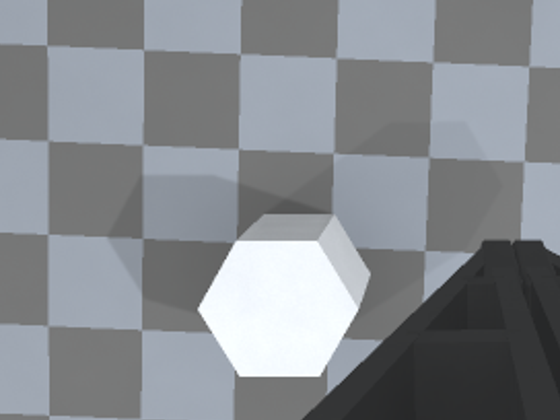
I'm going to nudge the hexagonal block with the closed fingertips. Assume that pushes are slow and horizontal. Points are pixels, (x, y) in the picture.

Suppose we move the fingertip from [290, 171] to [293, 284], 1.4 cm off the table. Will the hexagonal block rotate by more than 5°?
No

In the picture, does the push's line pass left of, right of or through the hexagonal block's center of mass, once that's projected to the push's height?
Through it

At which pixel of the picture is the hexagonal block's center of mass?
[289, 290]
